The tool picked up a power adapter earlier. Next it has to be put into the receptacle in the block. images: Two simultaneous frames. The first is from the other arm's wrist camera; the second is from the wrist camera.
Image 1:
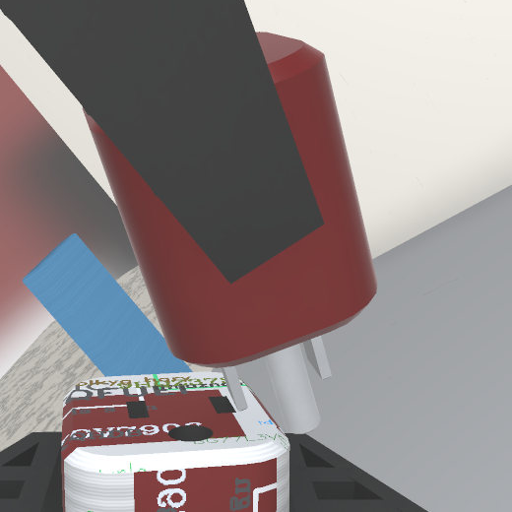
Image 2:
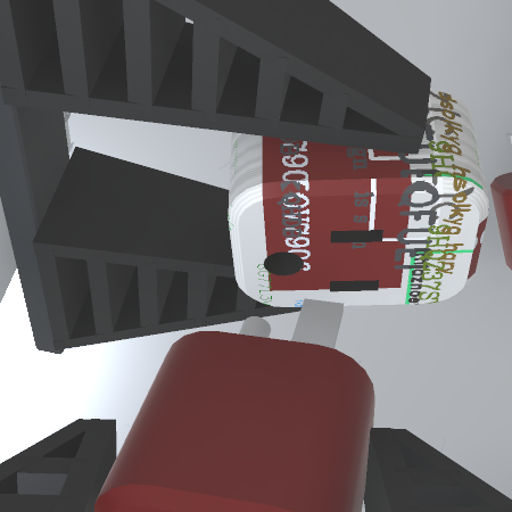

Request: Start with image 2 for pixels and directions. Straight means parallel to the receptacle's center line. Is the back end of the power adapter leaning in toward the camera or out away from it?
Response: toward

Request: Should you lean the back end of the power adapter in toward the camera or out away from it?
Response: away

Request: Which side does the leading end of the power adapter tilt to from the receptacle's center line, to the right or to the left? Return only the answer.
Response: right

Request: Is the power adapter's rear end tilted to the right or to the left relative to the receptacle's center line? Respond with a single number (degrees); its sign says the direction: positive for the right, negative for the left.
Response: -11.7

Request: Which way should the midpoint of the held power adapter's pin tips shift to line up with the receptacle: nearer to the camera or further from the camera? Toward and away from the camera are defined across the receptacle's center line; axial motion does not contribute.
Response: nearer

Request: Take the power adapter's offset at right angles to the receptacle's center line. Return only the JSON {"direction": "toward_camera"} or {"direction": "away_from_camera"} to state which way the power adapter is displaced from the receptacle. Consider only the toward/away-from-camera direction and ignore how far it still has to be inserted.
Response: {"direction": "away_from_camera"}
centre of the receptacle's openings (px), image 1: (184, 418)
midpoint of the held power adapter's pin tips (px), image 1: (290, 402)
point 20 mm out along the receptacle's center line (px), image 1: (183, 280)
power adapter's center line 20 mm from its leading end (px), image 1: (252, 277)
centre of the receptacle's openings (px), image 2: (322, 262)
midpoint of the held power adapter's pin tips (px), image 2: (292, 330)
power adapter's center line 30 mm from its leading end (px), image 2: (249, 469)
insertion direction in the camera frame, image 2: [0.00, -0.77, 0.64]
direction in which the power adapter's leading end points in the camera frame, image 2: [0.22, -0.51, 0.83]
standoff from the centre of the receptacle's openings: 3 mm
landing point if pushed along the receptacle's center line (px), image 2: (292, 314)
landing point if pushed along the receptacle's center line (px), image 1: (290, 424)
